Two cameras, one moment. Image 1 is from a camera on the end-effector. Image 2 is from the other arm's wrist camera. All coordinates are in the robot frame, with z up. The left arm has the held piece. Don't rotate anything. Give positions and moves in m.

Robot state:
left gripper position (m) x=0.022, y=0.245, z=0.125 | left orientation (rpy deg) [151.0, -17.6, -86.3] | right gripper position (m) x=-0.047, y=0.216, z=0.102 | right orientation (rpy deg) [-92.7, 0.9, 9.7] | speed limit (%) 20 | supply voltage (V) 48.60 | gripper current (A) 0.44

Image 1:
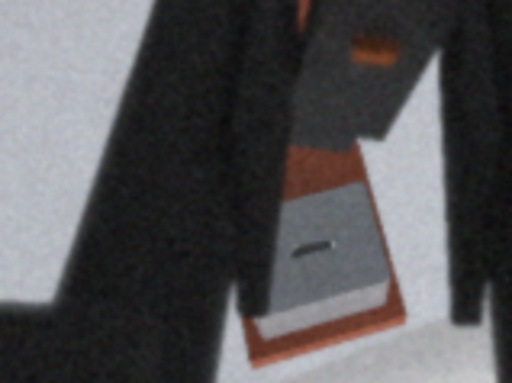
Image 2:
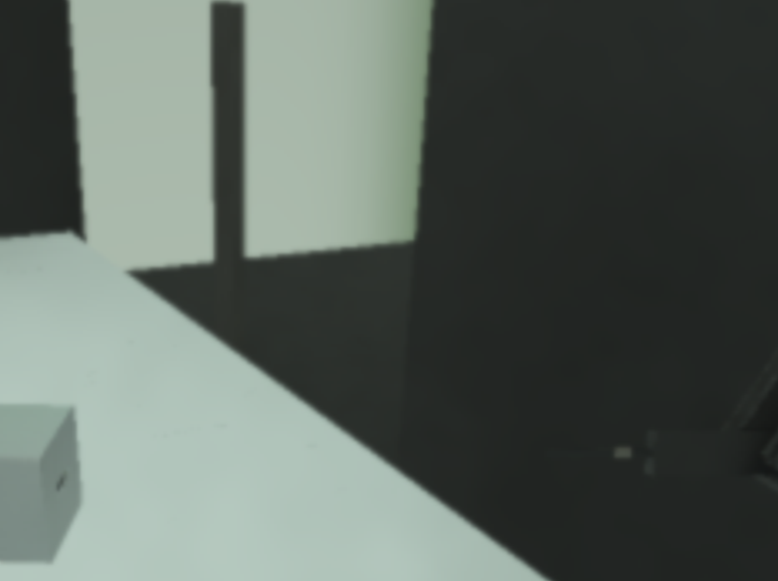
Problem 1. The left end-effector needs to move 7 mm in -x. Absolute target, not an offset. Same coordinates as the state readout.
x=0.015, y=0.245, z=0.125
